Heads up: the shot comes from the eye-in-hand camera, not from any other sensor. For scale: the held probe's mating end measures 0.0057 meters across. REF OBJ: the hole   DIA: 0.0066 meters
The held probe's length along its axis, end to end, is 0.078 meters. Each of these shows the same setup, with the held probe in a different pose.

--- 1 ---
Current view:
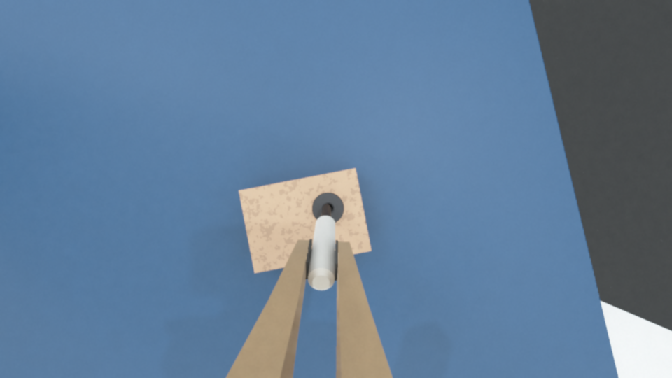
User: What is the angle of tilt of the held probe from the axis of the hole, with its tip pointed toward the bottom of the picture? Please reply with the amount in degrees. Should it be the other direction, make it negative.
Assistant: -21
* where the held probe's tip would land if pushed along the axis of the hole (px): (327, 203)
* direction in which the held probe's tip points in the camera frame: [0.00, -0.36, 0.93]
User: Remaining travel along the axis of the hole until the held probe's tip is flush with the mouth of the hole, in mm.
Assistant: Can't tell exactly from nearly end-on: roughly 0 to 15 mm. A look from the side would help.

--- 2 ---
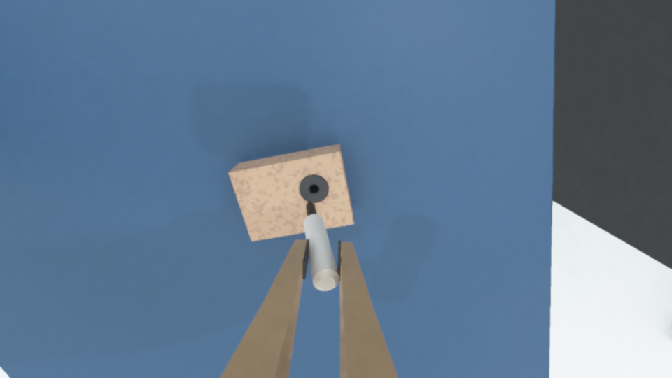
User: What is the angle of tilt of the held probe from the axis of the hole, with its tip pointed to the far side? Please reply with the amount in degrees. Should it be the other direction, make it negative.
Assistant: 0
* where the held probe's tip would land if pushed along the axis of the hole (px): (311, 189)
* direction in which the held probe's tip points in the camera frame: [-0.17, -0.39, 0.91]
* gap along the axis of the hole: 20.7 mm

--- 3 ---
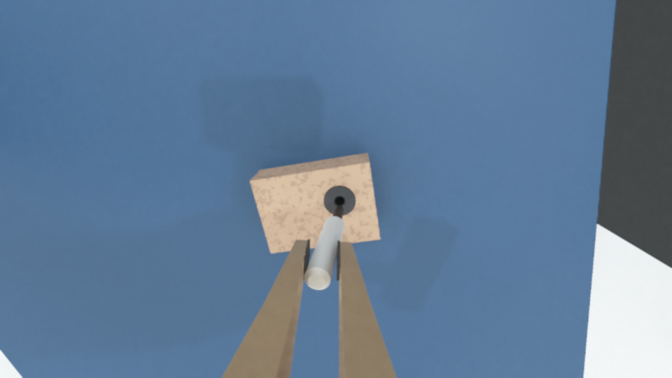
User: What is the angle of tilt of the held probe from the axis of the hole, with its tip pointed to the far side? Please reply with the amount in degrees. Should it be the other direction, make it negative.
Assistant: 0
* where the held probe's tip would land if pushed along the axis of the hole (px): (341, 202)
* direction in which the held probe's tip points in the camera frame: [0.14, -0.34, 0.93]
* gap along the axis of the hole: 4.7 mm

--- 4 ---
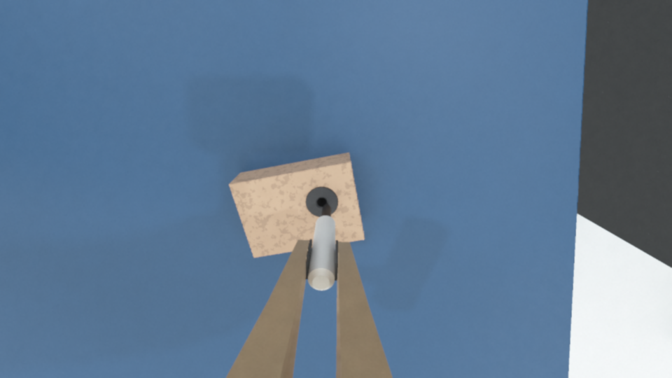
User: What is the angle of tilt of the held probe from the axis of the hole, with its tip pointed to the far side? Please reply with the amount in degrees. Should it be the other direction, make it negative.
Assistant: 0
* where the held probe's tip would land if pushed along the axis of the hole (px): (327, 202)
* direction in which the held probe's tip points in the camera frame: [0.00, -0.36, 0.93]
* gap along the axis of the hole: 1.2 mm

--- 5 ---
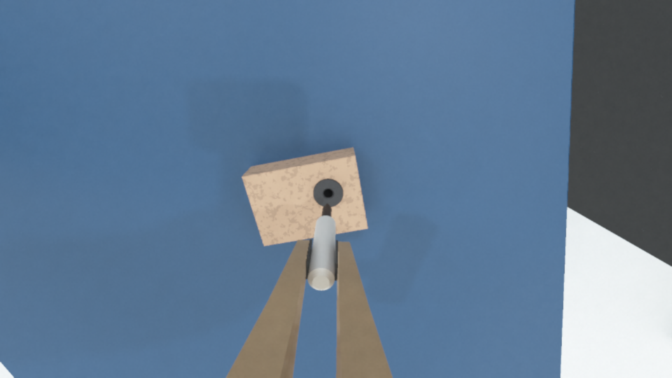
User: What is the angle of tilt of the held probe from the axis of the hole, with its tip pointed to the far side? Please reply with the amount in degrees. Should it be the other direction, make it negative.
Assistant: 0
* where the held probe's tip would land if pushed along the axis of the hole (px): (328, 194)
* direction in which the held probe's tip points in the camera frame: [0.01, -0.35, 0.94]
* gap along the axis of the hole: 16.5 mm

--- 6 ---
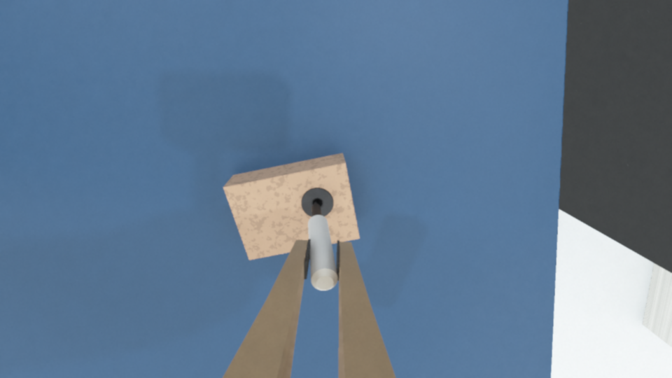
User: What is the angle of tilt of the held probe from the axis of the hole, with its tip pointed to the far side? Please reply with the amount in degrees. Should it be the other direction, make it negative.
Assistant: 0
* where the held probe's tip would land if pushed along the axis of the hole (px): (315, 200)
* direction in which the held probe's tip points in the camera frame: [-0.11, -0.37, 0.92]
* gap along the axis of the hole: 2.7 mm

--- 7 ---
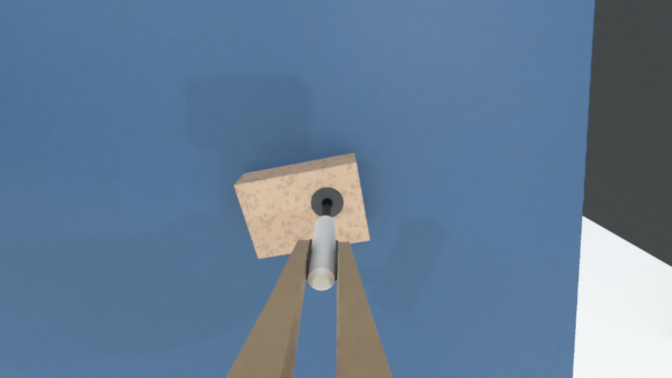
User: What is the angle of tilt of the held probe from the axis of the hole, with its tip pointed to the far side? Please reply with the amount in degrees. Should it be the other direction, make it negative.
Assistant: 0
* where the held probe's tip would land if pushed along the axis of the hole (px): (327, 203)
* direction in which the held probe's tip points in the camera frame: [0.00, -0.36, 0.93]
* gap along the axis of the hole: 0.1 mm

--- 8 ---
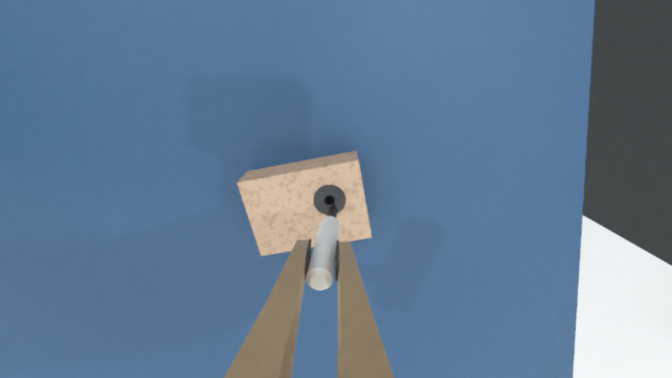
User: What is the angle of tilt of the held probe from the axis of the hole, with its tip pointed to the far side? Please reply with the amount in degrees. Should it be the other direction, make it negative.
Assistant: 0
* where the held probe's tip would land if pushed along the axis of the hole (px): (334, 203)
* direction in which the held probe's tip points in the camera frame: [0.07, -0.35, 0.94]
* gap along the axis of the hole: 2.4 mm
